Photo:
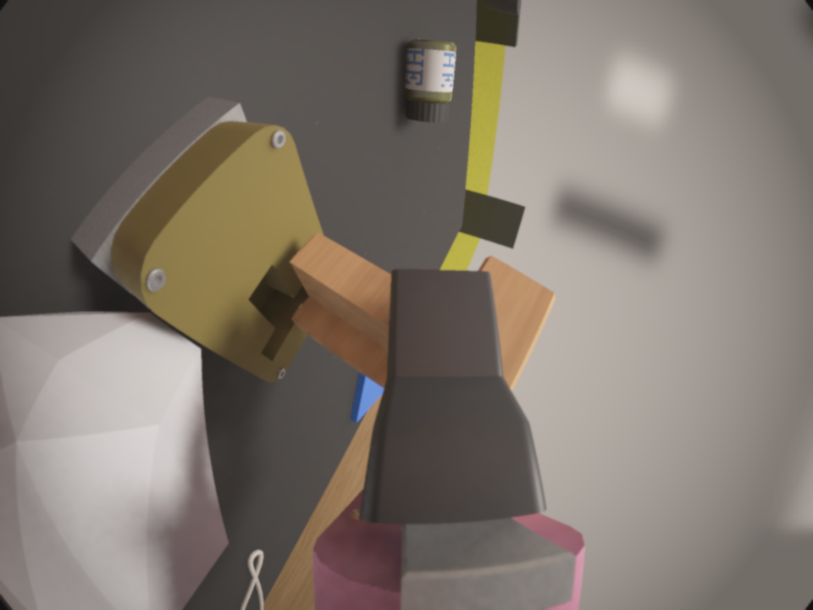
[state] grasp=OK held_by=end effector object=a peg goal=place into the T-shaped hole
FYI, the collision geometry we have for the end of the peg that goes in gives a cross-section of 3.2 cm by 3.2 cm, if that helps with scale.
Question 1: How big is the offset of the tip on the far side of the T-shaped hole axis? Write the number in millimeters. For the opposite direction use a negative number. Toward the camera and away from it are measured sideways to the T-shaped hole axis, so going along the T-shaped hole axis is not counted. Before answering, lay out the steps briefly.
Tip at (313, 272), T-shaped hole at (279, 305)
Gap along the axis ≈ 4.9 mm
Pushed straight in, it lands at (302, 267)
Its miss has a component of 5.6 px further from the camera
Scale that way ≈ 1.5 px/mm
Offset = 5.6 / 1.5 = 3.7 mm
Final answer: 3.7
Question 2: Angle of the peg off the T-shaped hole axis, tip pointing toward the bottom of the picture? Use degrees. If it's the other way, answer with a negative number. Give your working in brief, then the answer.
Tip at (313, 272)
20 mm back along its center line: (360, 303)
If it were straight, that would be at (366, 295)
The difference has a component of 9.6 px toward the bottom of the picture
At about 3.21 px/mm, that's 9.6 / 3.21 = 3.0 mm
Its rear end leans asin(3.0 / 20) = 9° that way, so its tip points toward the top of the picture
Final answer: -9
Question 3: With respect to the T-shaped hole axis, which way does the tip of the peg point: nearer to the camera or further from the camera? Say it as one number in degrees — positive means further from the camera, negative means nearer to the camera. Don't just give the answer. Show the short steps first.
If it were straight, the peg would be seen about 62° from end-on
It's seen about 60° from end-on
Its rear end leans 62 - 60 = 2° nearer to the camera, so its tip points further from the camera
Final answer: 2
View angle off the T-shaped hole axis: 59°
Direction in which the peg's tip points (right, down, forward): [-0.83, -0.51, 0.22]
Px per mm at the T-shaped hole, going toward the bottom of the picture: 3.0
